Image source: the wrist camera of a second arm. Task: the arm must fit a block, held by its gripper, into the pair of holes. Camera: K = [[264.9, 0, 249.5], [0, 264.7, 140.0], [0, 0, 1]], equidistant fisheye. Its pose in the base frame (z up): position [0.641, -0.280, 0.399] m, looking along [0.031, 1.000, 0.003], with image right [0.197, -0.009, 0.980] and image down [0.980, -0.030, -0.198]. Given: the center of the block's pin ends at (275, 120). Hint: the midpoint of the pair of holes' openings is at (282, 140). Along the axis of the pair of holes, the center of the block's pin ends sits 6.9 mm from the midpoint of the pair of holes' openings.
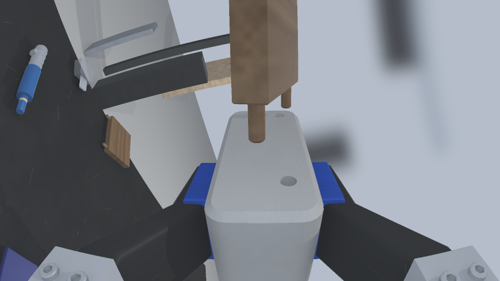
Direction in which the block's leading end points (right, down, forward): [0.02, 0.95, 0.31]
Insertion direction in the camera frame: [0.03, 0.89, 0.46]
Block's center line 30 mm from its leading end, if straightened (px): (274, 27)
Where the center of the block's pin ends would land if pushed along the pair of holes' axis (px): (274, 138)
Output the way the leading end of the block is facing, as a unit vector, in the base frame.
[0.95, 0.28, -0.17]
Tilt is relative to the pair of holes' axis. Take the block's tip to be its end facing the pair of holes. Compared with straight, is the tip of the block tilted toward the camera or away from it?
The tip is tilted 10° toward the camera.
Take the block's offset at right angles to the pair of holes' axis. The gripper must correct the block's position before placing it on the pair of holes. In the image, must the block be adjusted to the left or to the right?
To the right
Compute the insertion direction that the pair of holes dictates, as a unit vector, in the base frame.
[0.89, 0.43, -0.14]
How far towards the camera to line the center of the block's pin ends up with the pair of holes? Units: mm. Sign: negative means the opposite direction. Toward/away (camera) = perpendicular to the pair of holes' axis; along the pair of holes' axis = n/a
1
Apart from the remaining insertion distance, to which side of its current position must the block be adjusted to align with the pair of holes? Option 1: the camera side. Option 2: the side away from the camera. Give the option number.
1
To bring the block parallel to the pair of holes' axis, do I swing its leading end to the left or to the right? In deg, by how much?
0°
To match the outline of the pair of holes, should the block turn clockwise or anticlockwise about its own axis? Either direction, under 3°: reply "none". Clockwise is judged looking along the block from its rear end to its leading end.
Anticlockwise
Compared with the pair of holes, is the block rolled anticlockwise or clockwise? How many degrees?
Clockwise, 14°
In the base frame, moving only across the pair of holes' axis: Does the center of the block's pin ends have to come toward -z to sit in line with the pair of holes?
No
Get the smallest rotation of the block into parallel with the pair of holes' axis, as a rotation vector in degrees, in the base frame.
[2, -1, 9]
